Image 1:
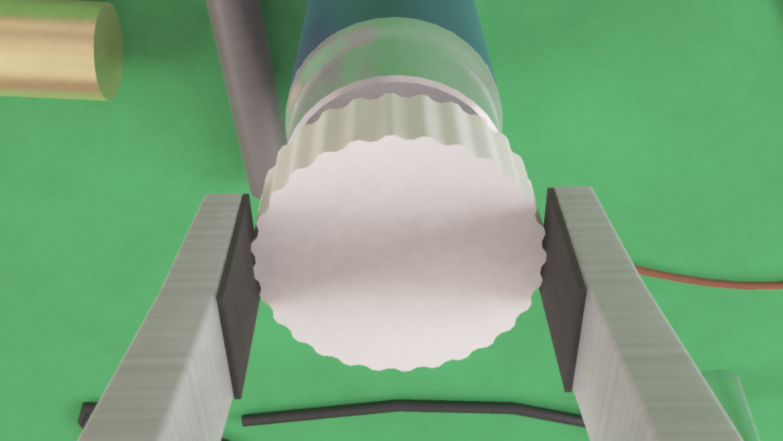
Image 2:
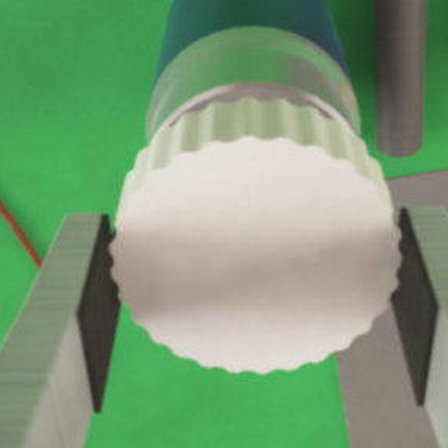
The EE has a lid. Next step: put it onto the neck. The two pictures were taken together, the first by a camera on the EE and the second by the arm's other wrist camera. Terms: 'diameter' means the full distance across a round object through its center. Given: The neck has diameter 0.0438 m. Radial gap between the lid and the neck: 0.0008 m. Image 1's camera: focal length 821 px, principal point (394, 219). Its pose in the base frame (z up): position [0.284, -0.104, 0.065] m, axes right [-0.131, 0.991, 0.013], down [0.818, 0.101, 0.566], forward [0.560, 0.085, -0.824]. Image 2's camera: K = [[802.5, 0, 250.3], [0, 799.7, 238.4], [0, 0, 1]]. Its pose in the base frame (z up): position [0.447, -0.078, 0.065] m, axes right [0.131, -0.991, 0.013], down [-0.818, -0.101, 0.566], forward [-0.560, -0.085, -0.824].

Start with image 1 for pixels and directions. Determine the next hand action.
It's lined up and straight, so push it straight on.
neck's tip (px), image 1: (395, 181)
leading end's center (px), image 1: (397, 216)
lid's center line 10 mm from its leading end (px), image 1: (398, 249)
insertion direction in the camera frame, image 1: [-0.01, -0.57, 0.82]
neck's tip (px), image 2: (254, 187)
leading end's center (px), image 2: (255, 220)
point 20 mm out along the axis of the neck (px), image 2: (256, 245)
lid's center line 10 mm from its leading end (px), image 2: (255, 252)
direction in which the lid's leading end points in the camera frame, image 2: [-0.01, -0.56, 0.83]
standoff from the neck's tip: 12.1 mm
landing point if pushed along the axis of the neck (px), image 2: (254, 187)
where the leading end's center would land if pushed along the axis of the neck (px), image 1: (396, 181)
